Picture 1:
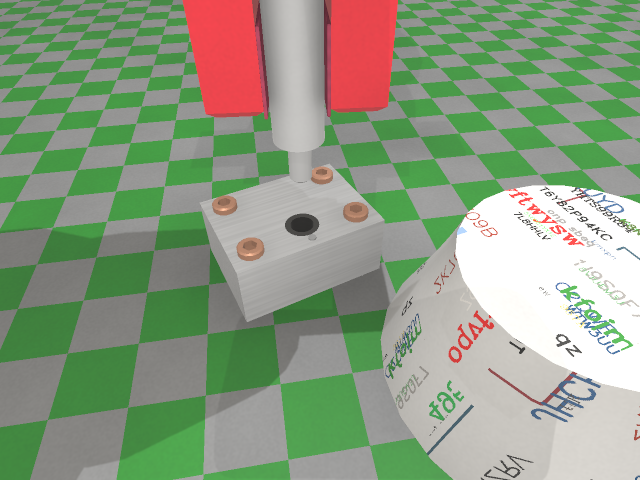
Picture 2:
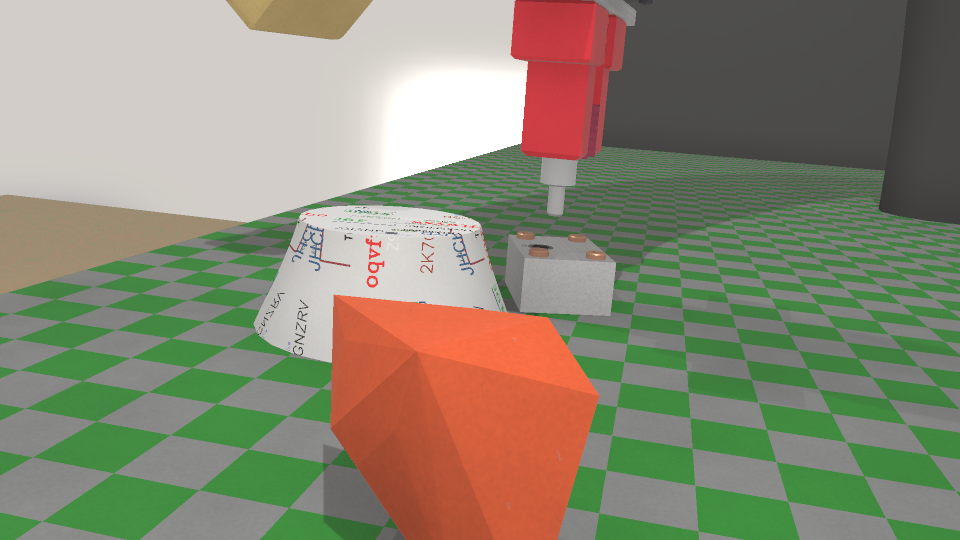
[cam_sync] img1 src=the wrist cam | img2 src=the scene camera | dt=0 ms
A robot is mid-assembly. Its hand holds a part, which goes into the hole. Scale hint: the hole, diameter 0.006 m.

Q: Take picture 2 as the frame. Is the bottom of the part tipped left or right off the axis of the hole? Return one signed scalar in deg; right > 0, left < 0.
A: 0
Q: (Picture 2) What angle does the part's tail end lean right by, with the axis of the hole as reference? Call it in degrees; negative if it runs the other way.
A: 0
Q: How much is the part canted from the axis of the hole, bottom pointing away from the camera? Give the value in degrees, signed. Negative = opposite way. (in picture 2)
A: 0
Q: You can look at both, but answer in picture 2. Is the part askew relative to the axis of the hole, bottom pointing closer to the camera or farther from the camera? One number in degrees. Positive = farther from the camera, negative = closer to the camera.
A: 0
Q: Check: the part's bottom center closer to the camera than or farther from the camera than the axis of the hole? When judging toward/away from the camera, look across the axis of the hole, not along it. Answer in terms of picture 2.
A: closer
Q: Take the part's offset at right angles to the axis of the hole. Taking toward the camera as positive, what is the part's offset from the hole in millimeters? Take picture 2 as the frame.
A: 1.2 mm
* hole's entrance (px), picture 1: (302, 224)
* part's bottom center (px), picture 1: (300, 178)
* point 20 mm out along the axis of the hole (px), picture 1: (298, 157)
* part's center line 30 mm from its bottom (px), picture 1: (294, 53)
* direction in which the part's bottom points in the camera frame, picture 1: [0.01, 0.74, 0.68]
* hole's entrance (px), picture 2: (540, 246)
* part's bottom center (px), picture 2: (554, 215)
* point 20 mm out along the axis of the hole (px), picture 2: (545, 189)
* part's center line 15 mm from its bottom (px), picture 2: (558, 171)
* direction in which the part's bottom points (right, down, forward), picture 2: [-0.07, 0.97, 0.22]
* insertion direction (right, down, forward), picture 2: [-0.07, 0.97, 0.22]
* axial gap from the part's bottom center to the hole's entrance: 11.5 mm
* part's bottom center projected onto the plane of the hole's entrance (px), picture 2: (551, 248)
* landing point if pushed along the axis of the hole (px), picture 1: (302, 214)
